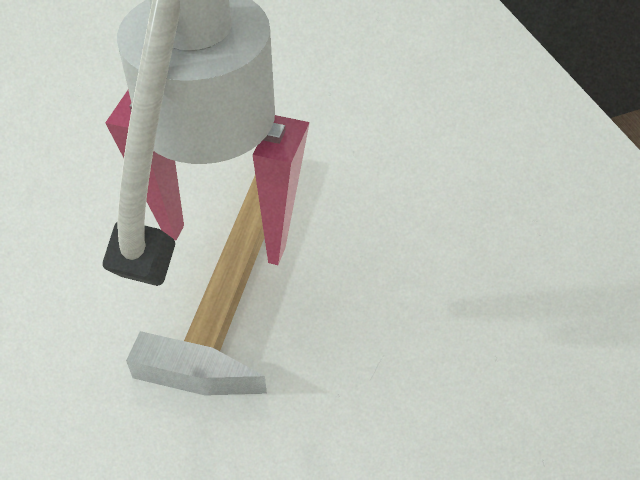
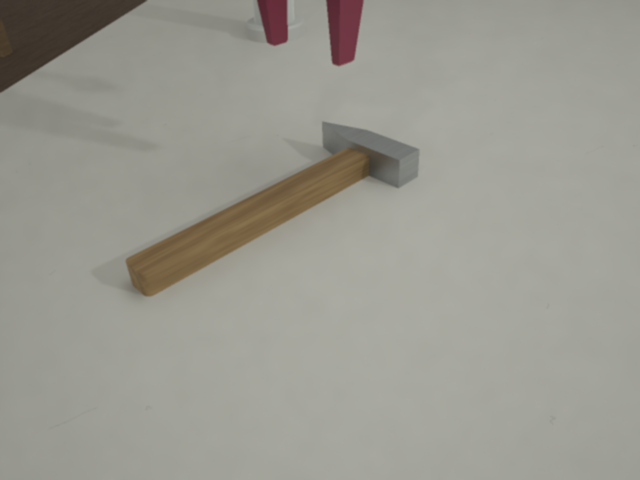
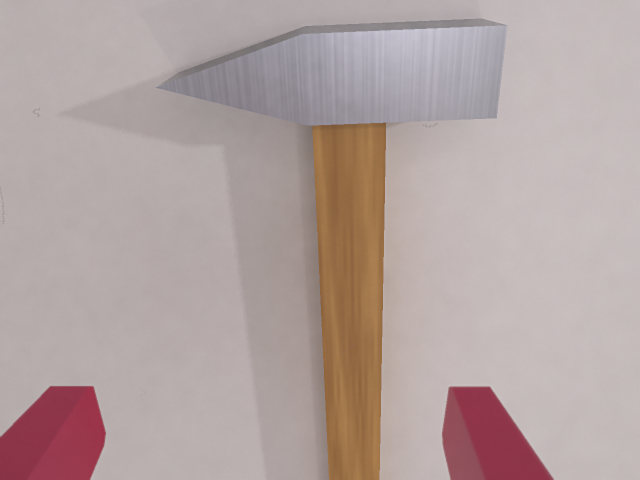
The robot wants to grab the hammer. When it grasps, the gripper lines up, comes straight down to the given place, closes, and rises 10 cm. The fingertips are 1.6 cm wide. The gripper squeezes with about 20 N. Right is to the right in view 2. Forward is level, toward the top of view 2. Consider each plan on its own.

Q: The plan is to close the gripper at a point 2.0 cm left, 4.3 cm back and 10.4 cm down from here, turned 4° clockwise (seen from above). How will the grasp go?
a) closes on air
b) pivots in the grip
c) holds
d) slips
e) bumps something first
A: b

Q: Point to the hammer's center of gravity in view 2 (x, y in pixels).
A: [359, 160]

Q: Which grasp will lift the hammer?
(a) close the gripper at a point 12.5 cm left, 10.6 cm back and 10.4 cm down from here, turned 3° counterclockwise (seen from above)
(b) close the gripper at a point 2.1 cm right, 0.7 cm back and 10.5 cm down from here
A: (b)
